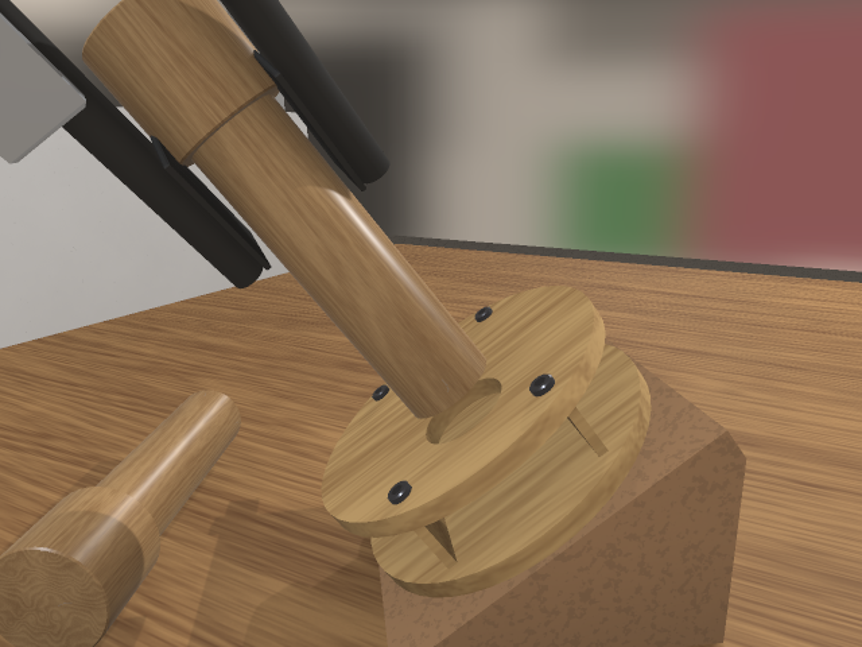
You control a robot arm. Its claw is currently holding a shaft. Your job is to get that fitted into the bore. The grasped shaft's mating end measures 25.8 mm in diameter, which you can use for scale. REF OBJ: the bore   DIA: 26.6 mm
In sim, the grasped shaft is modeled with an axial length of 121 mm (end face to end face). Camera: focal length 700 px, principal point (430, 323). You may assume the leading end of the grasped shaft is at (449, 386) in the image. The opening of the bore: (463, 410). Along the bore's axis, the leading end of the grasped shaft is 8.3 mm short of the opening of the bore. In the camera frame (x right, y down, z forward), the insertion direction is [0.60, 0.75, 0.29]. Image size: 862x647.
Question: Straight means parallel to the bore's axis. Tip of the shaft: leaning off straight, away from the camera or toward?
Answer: Toward

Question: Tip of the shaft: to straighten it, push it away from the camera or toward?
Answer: Away

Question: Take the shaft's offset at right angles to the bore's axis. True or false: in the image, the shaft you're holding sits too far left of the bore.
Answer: False

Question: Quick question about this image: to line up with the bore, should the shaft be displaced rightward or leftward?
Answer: It should be displaced leftward.

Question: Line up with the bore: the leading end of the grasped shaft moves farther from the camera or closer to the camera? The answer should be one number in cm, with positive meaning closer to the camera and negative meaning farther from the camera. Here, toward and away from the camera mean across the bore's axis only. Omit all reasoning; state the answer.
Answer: 0.00

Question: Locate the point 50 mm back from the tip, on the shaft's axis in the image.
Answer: (334, 249)

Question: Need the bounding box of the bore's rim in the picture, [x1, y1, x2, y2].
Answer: [425, 378, 501, 444]

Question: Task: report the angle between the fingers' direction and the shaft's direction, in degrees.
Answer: 29°

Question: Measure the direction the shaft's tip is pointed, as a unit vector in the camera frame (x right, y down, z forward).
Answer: [0.61, 0.74, 0.26]

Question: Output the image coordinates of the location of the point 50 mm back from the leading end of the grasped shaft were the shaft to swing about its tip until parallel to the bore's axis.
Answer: (337, 248)

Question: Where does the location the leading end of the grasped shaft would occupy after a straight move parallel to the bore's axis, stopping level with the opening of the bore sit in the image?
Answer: (466, 407)
